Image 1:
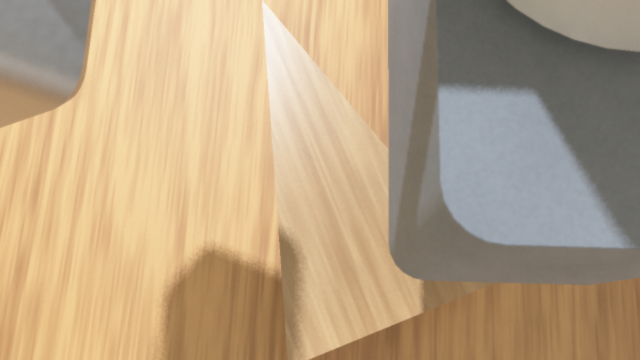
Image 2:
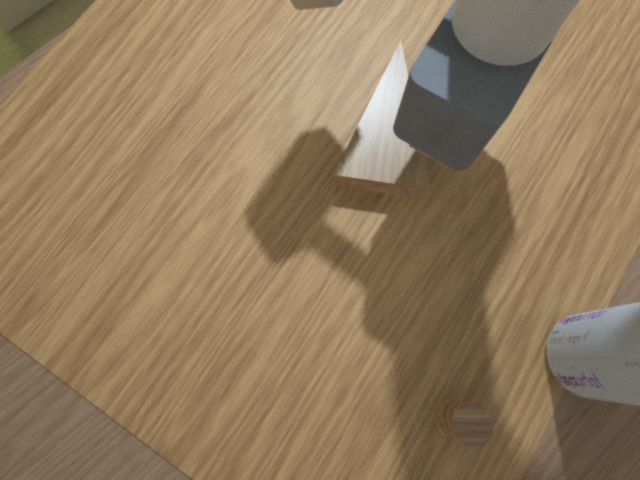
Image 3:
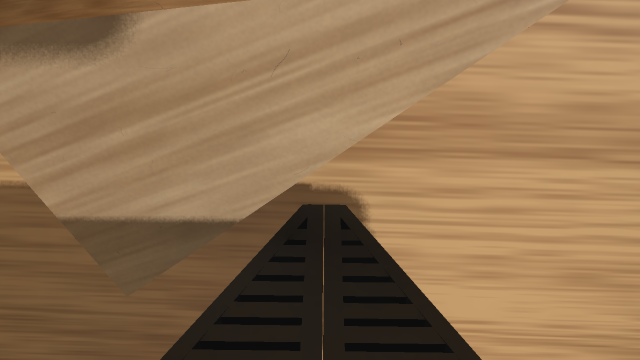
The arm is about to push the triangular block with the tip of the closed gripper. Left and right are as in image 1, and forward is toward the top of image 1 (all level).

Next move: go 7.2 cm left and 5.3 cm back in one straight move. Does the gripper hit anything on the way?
Yes
